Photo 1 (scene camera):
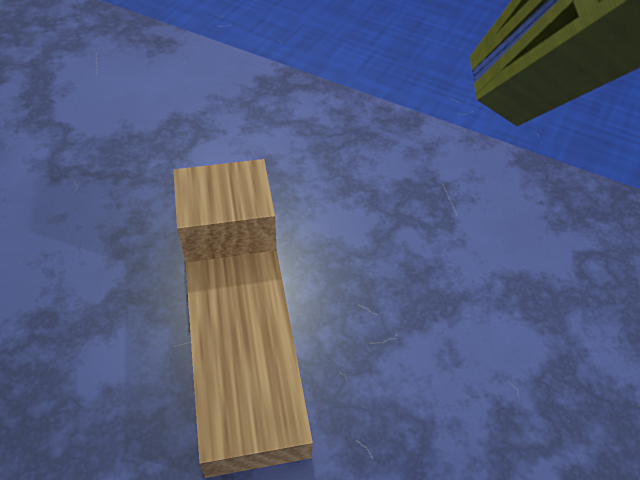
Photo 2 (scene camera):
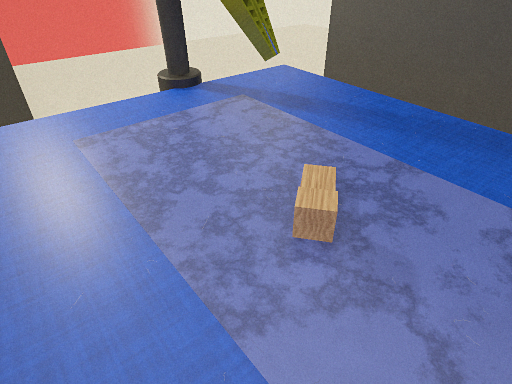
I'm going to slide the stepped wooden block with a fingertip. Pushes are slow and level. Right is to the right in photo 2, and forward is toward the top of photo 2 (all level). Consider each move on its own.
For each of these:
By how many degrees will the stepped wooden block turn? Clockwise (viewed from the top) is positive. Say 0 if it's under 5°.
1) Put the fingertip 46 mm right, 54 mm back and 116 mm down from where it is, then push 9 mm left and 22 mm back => 0
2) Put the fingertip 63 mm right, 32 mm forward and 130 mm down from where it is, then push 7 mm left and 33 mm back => 0
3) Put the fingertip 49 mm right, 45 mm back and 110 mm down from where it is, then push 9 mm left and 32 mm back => 0
